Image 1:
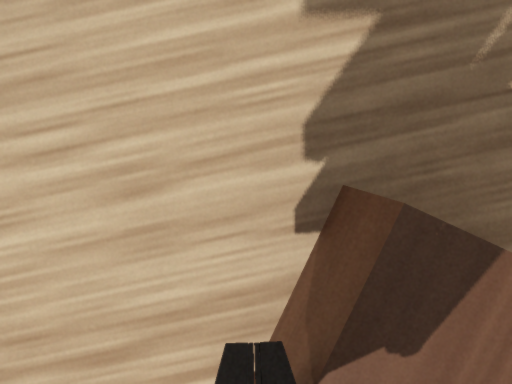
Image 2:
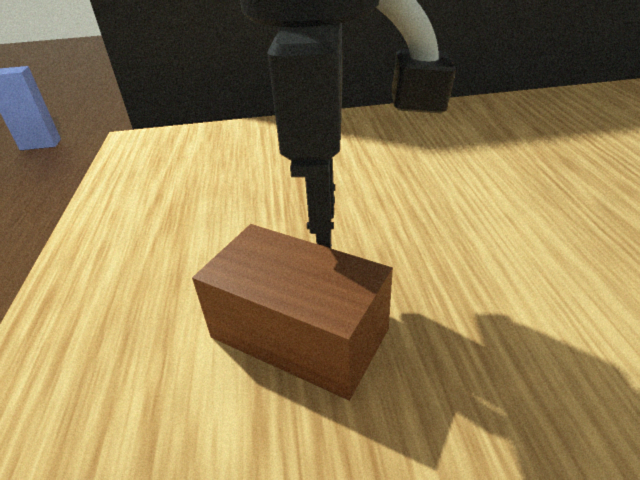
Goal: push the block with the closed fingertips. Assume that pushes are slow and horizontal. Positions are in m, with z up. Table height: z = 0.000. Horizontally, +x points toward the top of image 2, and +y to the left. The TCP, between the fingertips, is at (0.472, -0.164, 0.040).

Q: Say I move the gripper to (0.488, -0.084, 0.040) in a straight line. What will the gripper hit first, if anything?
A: The block
